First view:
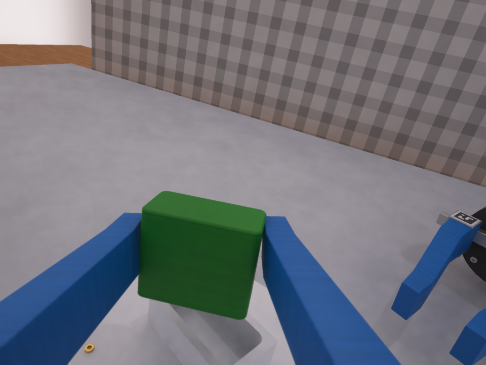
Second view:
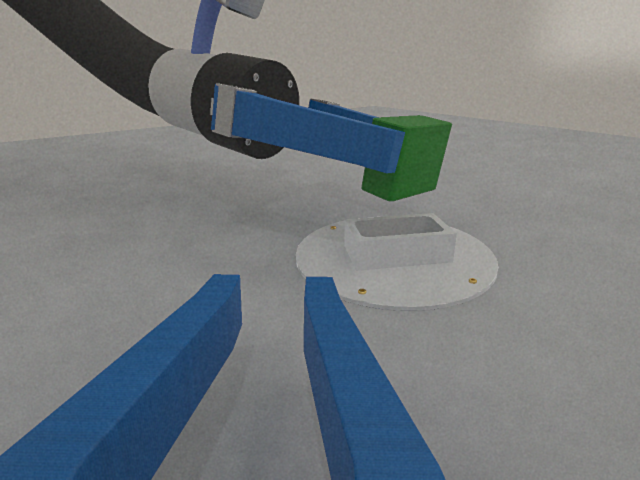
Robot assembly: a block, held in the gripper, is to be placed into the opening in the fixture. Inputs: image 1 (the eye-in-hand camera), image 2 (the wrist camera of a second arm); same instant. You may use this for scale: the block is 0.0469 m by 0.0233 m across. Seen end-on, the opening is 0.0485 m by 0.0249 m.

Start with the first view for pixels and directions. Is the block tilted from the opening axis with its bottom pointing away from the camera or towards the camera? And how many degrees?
7° towards
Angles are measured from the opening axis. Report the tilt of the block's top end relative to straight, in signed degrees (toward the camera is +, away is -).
-7°
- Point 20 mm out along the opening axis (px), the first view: [218, 285]
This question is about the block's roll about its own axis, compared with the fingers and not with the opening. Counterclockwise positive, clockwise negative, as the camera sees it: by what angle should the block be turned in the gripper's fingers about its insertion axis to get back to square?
9°
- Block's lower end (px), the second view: [399, 189]
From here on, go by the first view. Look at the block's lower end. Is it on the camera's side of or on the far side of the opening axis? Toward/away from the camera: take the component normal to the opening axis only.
Camera's side
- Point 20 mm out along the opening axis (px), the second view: [400, 193]
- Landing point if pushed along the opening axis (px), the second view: [397, 219]
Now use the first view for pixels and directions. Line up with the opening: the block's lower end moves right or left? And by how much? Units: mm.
9 mm right
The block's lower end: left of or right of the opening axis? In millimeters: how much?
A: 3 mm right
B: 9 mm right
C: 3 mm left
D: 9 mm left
D
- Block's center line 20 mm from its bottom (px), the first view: [202, 252]
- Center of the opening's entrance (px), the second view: [397, 226]
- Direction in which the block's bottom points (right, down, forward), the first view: [-0.15, 0.93, 0.32]
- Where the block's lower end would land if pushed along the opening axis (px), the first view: [191, 322]
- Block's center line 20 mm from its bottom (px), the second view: [406, 156]
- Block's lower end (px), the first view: [197, 292]
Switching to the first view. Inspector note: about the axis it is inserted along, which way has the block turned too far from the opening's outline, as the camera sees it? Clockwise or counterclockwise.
counterclockwise
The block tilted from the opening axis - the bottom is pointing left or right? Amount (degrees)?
3° right
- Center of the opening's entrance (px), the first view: [212, 316]
